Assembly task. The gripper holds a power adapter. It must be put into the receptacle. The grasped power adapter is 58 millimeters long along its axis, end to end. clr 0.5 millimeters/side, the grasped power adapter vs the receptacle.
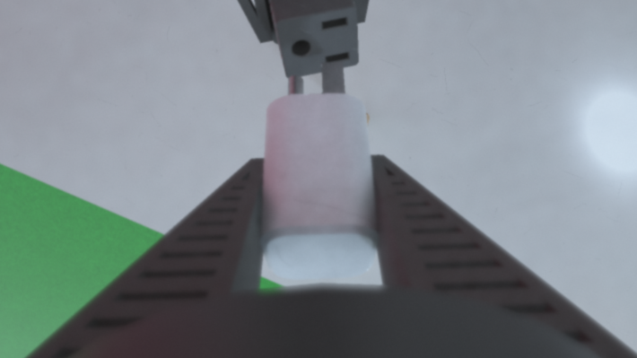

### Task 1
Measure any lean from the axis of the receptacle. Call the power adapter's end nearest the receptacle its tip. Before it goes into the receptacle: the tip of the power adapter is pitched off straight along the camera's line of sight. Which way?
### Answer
Toward the lens
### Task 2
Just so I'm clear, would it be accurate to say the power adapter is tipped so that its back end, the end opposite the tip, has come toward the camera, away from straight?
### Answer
No
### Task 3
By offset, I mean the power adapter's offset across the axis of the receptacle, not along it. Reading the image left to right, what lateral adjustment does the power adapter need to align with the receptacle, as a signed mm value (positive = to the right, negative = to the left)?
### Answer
+4.6 mm
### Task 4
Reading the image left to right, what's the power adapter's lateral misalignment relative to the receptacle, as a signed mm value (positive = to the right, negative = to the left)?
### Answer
-4.6 mm
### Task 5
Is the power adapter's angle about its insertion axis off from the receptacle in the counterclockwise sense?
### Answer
No.
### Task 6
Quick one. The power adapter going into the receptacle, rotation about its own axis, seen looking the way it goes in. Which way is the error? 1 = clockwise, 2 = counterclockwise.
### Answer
1
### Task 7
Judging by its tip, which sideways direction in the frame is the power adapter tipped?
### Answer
Right
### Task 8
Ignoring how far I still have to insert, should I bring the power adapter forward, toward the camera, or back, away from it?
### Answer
I should bring it forward.
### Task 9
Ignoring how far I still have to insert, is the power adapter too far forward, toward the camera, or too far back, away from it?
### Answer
It's too far back.
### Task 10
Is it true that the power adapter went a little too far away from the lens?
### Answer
Yes
